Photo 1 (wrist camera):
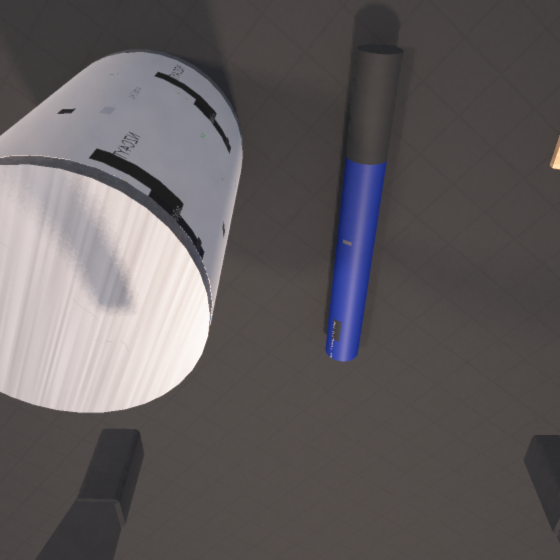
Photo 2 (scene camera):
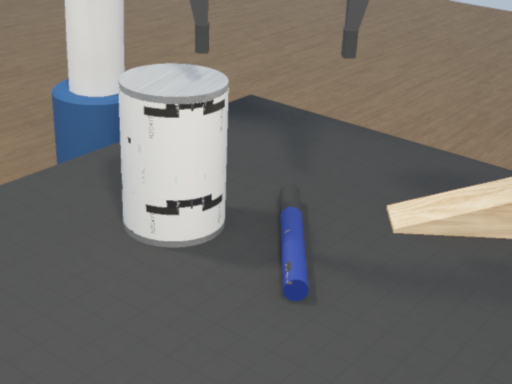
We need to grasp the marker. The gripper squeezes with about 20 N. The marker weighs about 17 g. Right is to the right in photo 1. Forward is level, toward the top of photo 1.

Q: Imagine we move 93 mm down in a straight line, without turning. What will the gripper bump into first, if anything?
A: The can
